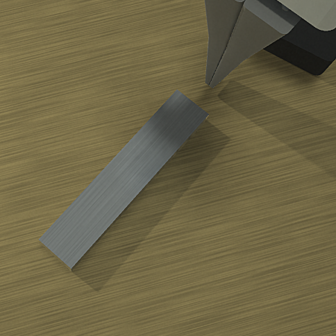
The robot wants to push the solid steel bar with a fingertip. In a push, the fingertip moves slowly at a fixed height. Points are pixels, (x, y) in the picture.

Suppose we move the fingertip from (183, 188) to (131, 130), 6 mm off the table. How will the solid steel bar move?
It slides, and turns counterclockwise by about 30° (seen from above).
